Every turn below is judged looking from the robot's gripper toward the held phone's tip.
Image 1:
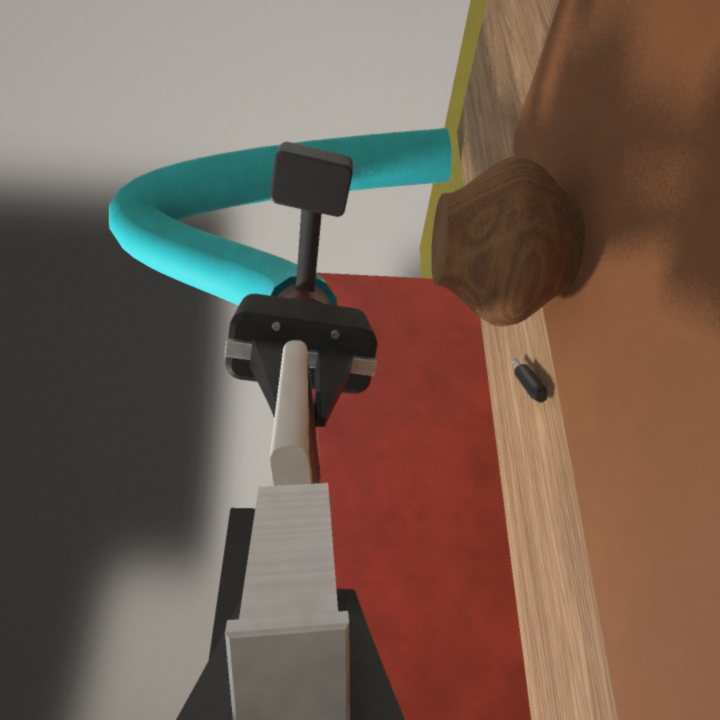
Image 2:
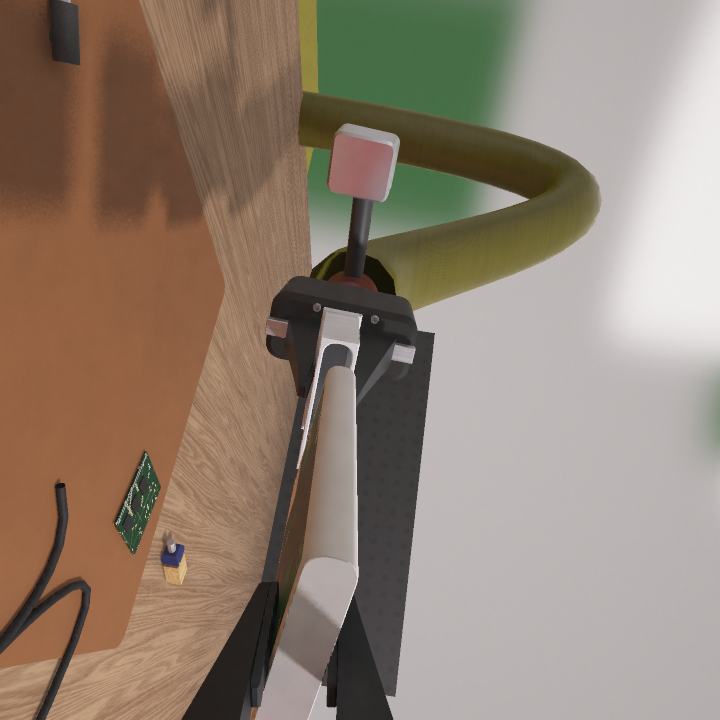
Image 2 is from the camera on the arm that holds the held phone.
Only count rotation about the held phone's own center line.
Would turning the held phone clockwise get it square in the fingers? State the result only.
no

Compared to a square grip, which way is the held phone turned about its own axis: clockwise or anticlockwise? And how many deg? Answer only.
15° clockwise

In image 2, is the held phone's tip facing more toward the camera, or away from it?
away
